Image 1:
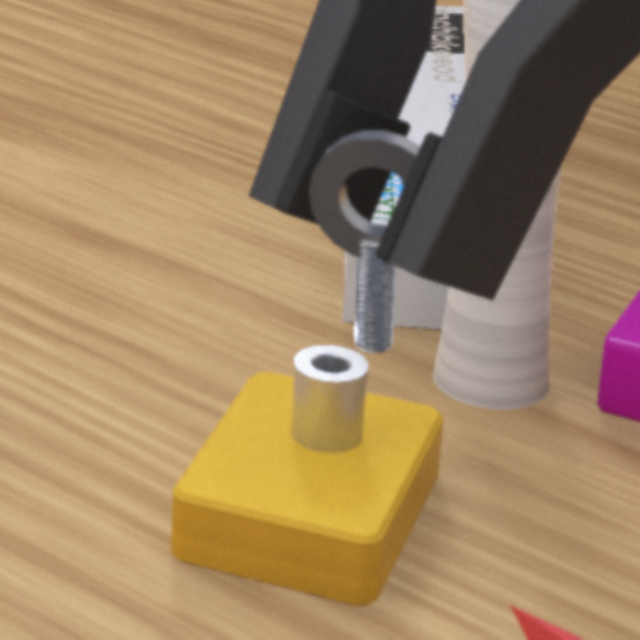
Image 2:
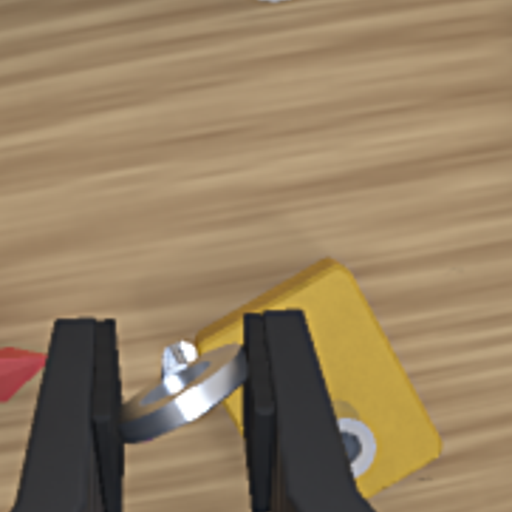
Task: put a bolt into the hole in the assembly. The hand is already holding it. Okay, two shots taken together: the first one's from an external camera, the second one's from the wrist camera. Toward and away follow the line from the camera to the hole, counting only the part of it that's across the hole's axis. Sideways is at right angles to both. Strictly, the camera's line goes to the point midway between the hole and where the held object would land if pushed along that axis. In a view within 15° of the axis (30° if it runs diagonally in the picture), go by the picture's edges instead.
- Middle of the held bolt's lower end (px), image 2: (179, 359)
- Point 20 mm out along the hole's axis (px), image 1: (339, 242)

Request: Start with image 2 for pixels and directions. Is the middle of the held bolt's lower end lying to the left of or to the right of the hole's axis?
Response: Left

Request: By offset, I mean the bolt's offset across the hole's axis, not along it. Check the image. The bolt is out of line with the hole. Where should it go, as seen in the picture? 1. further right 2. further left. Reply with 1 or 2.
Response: 1
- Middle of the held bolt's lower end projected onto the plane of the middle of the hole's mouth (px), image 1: (362, 486)
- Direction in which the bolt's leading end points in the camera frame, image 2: [-0.01, -0.07, 1.00]
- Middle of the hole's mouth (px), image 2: (344, 449)
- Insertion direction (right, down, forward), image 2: [-0.01, -0.12, 0.99]
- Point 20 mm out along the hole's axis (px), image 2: (366, 491)
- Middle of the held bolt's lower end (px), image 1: (373, 345)
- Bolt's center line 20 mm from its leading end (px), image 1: (378, 209)

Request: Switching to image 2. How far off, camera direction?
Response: 28.7 mm too close to the camera.
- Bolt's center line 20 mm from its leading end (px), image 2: (181, 390)
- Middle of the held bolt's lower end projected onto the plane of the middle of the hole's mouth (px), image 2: (178, 329)
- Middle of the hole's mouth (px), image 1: (331, 363)
